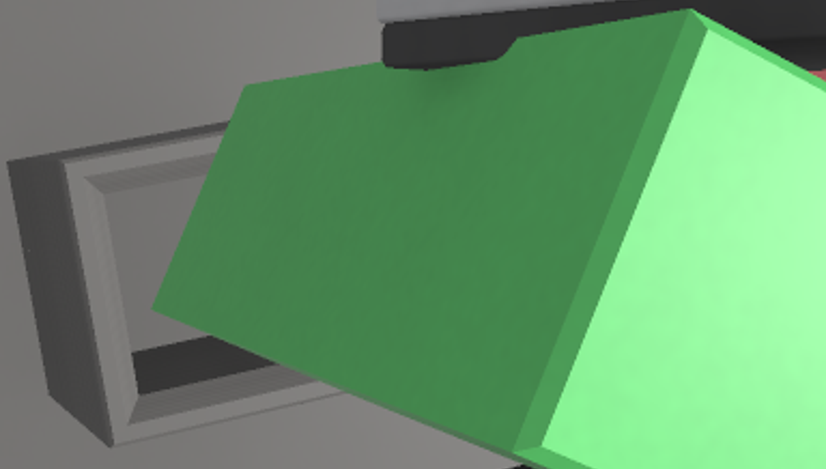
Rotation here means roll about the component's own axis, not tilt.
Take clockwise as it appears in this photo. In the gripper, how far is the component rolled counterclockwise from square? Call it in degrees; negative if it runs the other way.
-24
